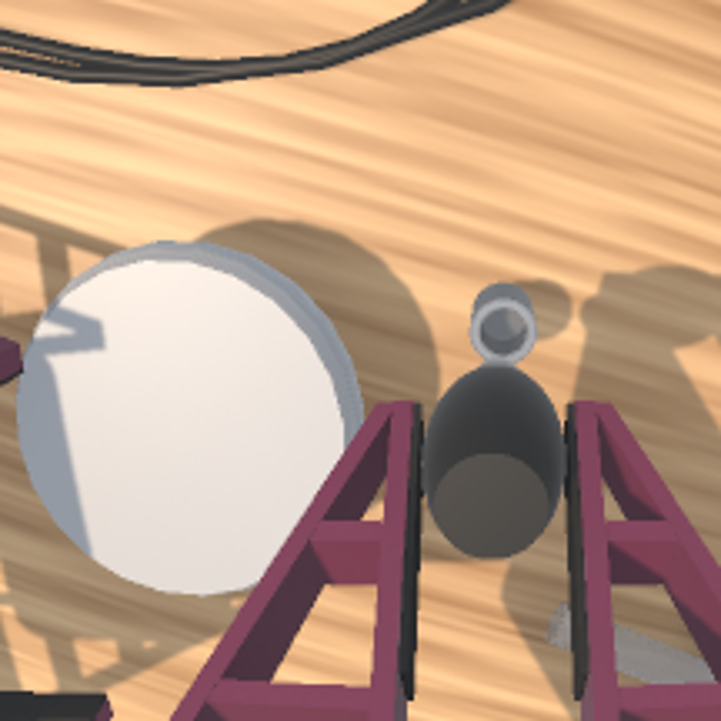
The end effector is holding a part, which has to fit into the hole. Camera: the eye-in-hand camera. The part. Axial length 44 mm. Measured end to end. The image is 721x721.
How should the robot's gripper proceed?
Shift the part 1.0 mm to the right and 1.6 mm toward the top of the picture. Then push it straight in.
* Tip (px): (497, 384)
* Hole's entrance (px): (503, 332)
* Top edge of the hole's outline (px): (503, 309)
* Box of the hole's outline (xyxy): [480, 309, 526, 355]
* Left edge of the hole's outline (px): (480, 332)
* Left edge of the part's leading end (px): (471, 384)
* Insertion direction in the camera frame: [0.00, -0.22, 0.98]
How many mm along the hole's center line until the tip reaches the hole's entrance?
Hard to tell from nearly end-on: probably 17 to 34 mm. A side view would settle it.
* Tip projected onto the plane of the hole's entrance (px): (497, 342)
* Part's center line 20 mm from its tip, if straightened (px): (498, 429)
